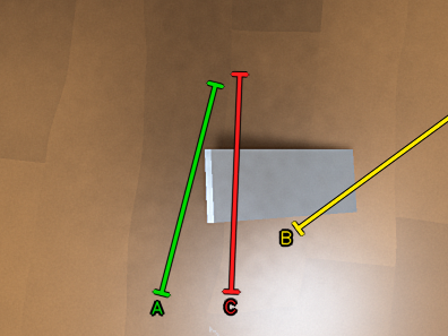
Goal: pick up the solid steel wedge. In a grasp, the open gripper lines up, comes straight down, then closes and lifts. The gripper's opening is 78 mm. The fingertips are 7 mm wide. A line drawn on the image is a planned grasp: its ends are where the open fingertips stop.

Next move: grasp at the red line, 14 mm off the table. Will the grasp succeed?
Yes
